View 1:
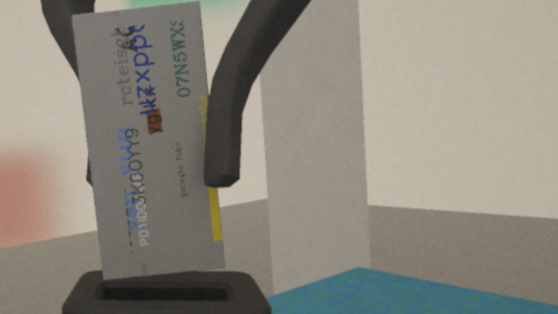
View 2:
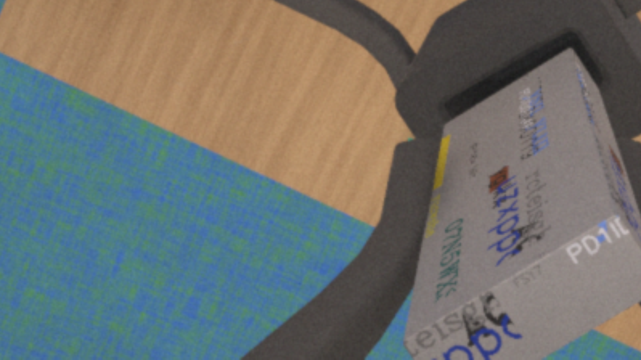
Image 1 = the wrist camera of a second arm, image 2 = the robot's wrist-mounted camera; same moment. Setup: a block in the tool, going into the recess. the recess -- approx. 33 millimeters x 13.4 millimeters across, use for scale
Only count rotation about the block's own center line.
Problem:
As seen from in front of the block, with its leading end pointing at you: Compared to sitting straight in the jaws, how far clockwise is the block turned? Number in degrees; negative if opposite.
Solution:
32
